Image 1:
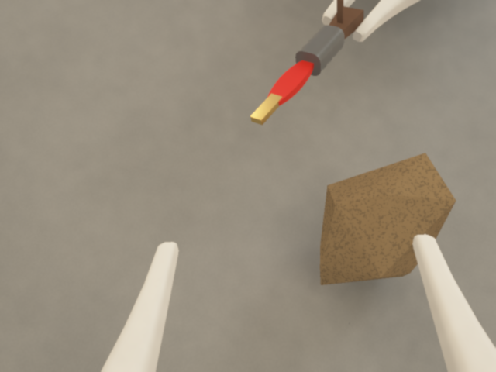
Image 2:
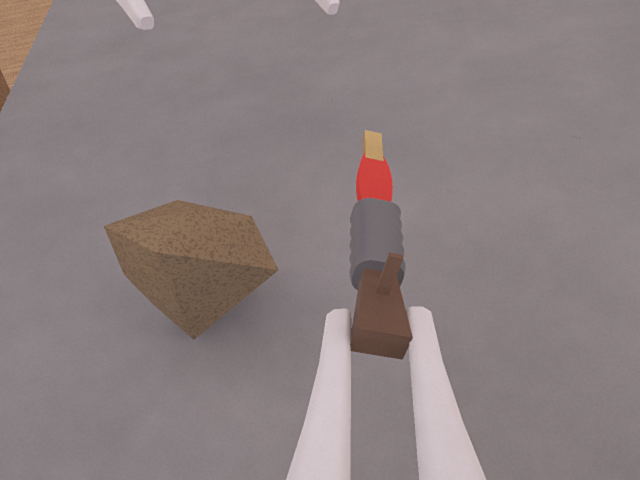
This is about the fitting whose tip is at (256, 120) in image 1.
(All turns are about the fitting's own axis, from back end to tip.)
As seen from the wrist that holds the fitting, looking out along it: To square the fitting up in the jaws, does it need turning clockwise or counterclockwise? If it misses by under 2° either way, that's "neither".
Counterclockwise
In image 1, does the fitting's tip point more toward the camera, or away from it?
Toward
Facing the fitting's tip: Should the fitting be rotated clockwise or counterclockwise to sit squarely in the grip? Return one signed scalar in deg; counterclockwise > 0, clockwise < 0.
-17
